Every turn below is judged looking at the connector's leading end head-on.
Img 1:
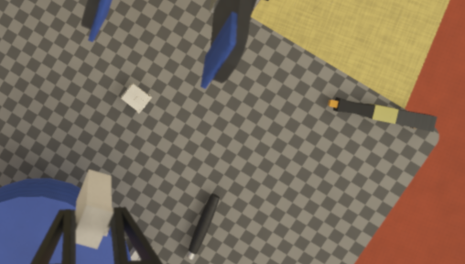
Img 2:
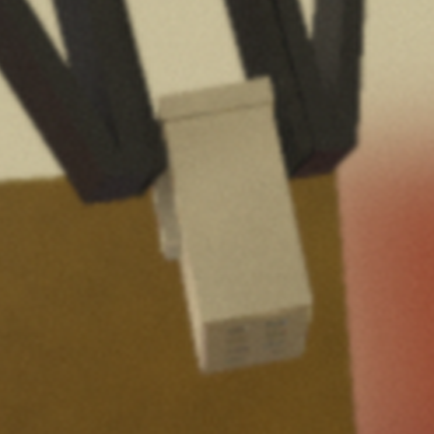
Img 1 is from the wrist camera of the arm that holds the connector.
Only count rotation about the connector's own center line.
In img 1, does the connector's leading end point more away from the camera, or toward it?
away
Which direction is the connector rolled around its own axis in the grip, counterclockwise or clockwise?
counterclockwise
